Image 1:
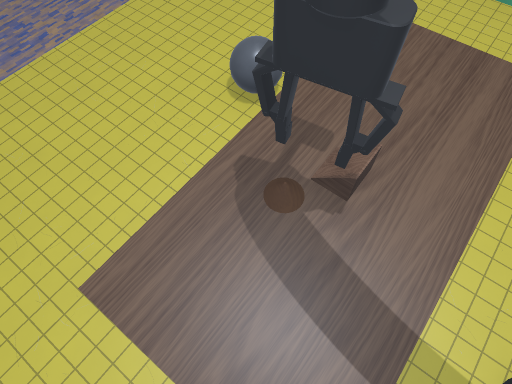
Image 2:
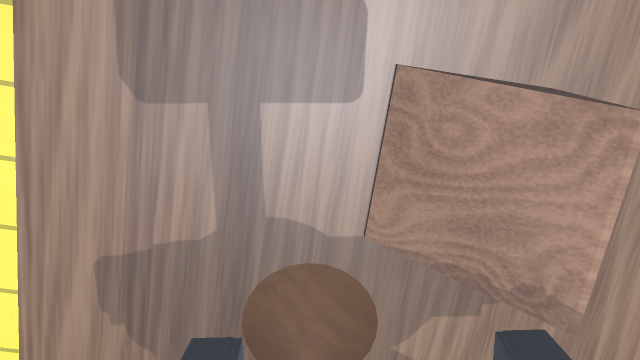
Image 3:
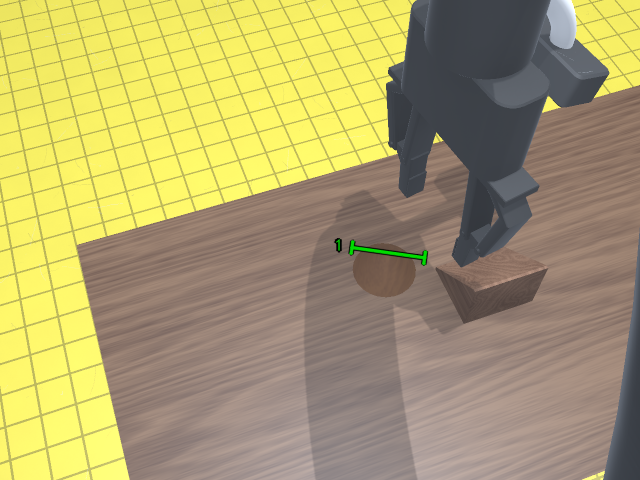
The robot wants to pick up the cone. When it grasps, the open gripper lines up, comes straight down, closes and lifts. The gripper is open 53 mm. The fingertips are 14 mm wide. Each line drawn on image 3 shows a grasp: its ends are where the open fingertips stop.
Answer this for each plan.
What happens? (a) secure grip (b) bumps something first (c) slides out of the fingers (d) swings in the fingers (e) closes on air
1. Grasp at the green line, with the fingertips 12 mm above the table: c
